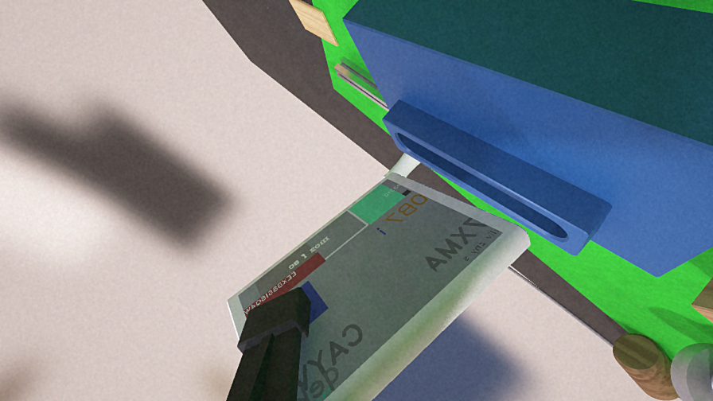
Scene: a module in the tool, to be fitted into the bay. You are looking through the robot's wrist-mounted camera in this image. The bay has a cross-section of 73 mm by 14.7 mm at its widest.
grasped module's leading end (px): x=447, y=201
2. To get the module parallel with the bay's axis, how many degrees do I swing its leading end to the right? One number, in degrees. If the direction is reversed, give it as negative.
-8
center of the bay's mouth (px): x=467, y=180
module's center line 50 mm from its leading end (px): x=342, y=290
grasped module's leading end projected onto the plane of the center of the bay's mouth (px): x=466, y=179
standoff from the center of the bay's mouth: 11.0 mm
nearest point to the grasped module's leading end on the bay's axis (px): x=448, y=202
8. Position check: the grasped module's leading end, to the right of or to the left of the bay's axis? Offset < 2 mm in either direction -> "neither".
neither
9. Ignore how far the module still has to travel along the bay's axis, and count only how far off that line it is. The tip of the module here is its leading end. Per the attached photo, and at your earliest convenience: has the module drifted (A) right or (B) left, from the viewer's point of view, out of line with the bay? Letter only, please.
B
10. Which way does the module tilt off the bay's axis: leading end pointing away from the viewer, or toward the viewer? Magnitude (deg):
away, 14 degrees
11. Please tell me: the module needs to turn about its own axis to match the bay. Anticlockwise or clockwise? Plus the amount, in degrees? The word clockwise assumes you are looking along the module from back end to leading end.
clockwise, 20 degrees
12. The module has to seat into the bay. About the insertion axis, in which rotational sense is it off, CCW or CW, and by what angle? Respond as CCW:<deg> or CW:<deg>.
CCW:20
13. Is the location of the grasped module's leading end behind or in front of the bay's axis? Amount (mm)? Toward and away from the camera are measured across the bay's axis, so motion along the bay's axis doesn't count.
in front, 0.2 mm
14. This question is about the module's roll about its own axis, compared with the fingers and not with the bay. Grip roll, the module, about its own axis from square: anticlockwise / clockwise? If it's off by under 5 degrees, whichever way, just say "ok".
clockwise
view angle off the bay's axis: 73 degrees
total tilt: 16 degrees
